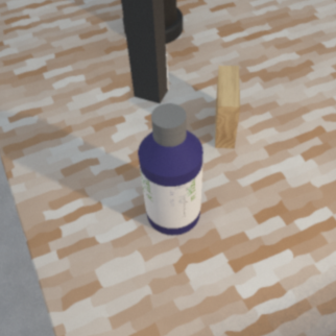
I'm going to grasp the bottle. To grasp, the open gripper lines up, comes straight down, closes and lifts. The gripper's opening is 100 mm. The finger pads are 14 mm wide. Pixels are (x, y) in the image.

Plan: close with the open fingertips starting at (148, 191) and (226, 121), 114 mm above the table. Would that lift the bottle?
No.
